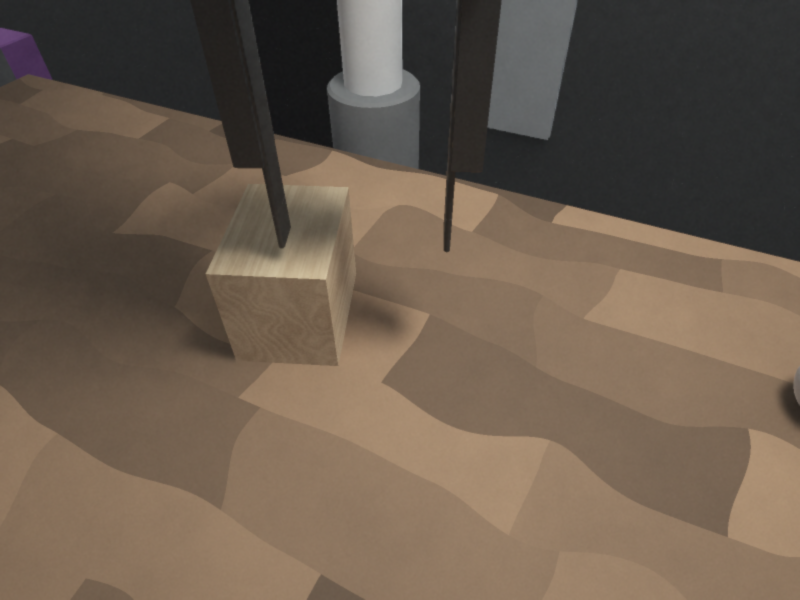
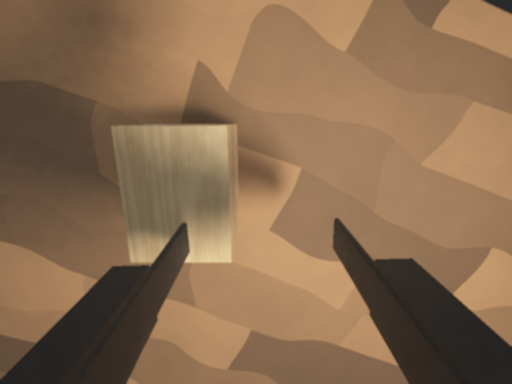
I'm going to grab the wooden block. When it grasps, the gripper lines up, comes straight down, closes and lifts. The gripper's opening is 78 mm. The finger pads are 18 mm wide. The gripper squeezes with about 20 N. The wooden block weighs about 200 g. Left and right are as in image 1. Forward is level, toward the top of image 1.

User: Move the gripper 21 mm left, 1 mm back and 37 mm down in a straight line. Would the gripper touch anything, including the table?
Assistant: Yes
